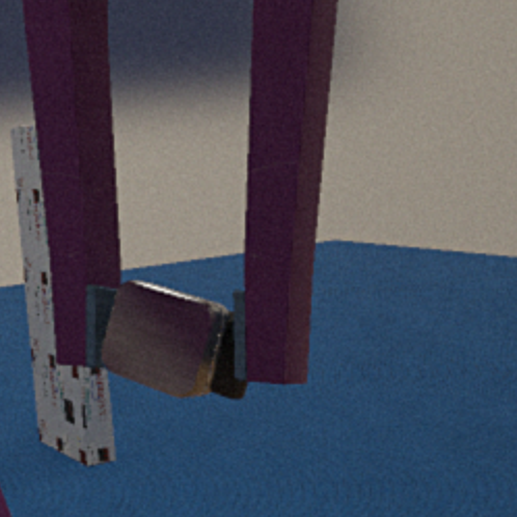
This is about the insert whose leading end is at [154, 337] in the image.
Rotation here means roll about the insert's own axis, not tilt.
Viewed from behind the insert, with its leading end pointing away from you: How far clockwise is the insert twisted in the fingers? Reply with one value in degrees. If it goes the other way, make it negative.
-15
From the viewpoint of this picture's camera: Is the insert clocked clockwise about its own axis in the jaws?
yes
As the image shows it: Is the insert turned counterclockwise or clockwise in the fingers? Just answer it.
clockwise
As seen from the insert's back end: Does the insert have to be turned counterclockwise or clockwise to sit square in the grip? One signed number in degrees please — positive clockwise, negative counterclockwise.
15
